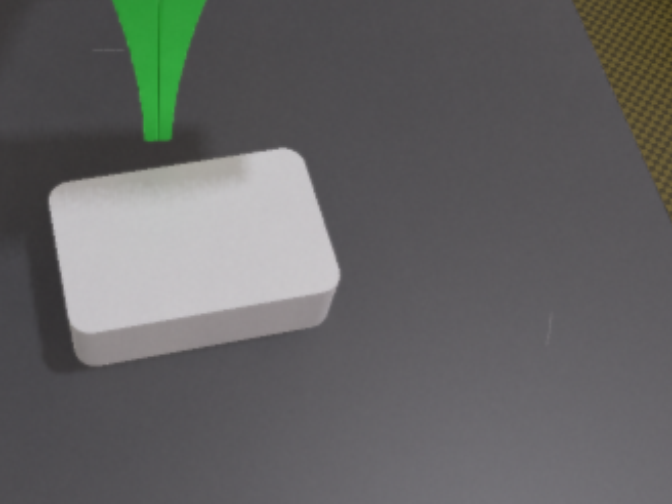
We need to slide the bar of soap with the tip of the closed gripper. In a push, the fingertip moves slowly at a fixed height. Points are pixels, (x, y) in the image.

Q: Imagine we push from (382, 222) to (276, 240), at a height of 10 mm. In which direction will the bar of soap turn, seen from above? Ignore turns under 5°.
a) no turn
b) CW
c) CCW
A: a

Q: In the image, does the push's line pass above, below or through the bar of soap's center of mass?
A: Through it

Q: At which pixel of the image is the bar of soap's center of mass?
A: (190, 255)

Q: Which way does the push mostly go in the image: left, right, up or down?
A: left
